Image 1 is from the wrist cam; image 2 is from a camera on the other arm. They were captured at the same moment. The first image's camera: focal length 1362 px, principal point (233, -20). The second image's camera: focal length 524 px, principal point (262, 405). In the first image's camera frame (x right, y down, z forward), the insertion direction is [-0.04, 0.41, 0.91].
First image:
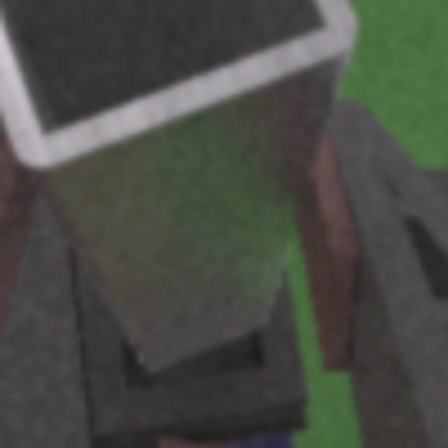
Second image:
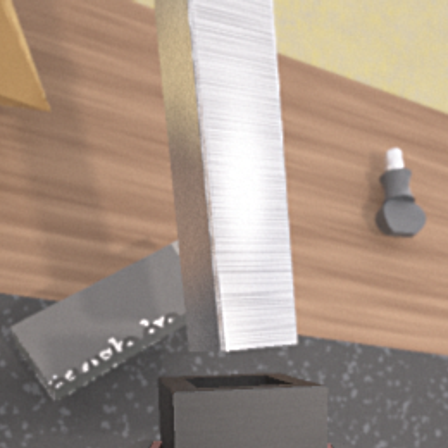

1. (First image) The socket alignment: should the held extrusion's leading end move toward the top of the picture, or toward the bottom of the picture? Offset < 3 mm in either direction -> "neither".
neither
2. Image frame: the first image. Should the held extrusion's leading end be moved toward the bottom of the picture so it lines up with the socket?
yes
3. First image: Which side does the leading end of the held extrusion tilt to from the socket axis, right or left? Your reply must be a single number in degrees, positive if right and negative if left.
2
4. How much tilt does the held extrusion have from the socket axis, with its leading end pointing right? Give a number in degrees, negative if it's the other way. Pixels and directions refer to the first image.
2
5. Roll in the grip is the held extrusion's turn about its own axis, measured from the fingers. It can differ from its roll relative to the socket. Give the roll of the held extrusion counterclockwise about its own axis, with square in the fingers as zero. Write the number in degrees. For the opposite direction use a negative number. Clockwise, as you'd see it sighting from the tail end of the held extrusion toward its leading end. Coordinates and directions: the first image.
23
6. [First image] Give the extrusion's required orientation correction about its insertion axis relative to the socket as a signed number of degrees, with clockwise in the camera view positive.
13°
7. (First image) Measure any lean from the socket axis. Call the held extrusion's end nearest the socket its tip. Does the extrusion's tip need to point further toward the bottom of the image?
Yes
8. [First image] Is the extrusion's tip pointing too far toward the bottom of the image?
No
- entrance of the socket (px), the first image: (186, 308)
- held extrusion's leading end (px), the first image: (185, 286)
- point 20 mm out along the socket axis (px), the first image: (188, 281)
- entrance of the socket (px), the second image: (235, 380)
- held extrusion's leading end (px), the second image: (241, 347)
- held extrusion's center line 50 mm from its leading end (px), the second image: (222, 125)
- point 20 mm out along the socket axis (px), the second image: (233, 295)
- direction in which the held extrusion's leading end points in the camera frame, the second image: [0.08, 0.99, 0.14]
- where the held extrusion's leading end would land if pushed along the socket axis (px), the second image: (242, 380)
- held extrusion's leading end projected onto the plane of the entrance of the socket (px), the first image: (184, 296)
